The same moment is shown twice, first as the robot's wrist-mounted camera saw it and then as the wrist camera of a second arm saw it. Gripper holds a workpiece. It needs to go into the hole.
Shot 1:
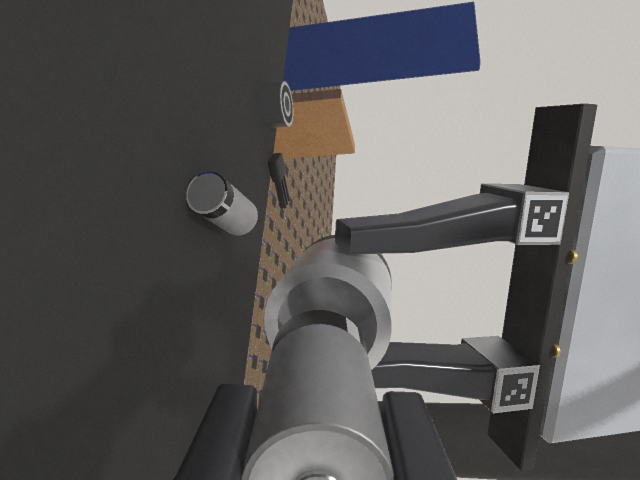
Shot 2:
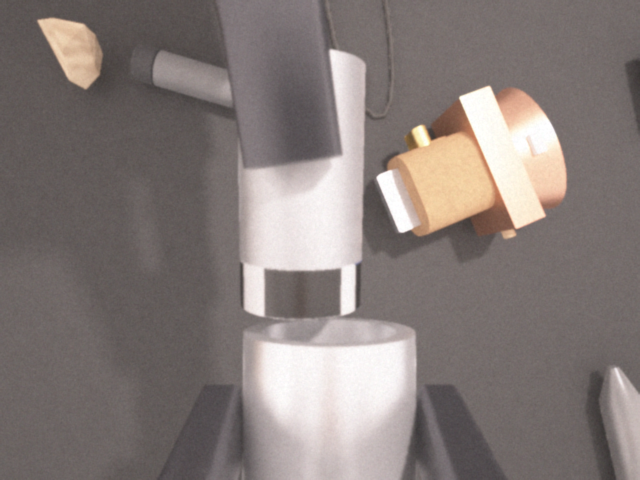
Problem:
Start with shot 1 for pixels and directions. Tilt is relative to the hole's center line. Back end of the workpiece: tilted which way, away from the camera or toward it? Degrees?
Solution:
Toward the camera, 3°
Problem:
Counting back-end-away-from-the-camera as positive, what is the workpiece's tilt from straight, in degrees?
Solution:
-3 degrees
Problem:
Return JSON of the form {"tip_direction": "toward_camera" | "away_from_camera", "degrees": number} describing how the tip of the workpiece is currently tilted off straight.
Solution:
{"tip_direction": "away_from_camera", "degrees": 3}
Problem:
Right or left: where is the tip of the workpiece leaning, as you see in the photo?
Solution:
left
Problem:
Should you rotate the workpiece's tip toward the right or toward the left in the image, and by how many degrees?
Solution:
Toward the right, 8°
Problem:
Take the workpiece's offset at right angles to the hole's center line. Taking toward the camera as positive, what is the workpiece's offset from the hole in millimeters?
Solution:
-6.2 mm
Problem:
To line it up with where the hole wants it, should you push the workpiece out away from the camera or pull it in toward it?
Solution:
Pull in
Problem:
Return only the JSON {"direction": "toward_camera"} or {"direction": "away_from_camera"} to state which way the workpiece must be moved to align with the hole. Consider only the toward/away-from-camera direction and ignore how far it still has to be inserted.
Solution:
{"direction": "toward_camera"}
